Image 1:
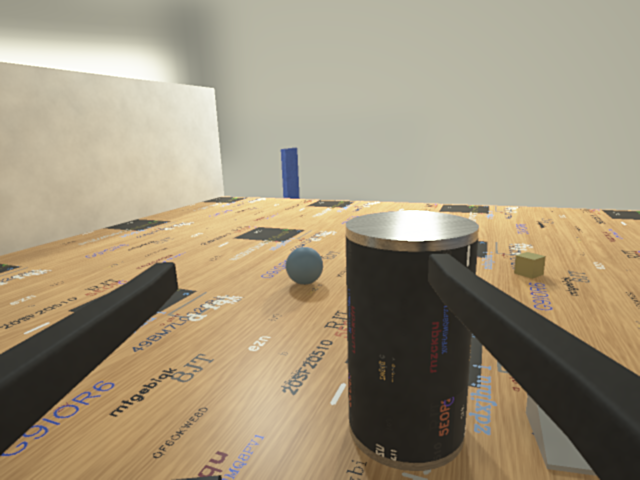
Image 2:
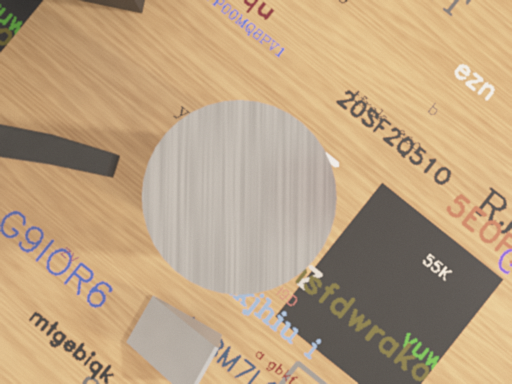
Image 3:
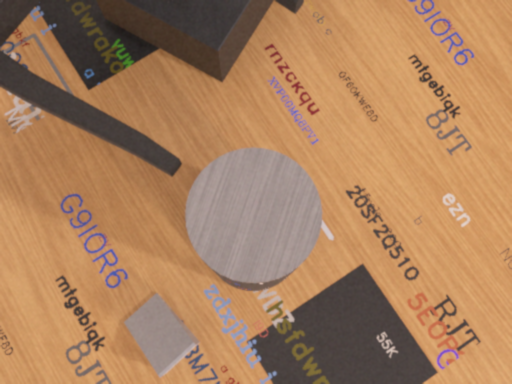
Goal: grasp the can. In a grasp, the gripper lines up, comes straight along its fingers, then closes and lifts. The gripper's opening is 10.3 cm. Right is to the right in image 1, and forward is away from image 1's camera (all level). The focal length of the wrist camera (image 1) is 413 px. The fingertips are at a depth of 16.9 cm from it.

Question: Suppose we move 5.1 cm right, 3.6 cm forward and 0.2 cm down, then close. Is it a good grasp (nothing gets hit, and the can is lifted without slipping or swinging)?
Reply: Yes

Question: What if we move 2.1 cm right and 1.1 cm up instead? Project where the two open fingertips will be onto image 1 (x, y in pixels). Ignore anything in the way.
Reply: (225, 249) and (481, 241)

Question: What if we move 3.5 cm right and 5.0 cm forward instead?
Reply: (274, 241) and (470, 235)
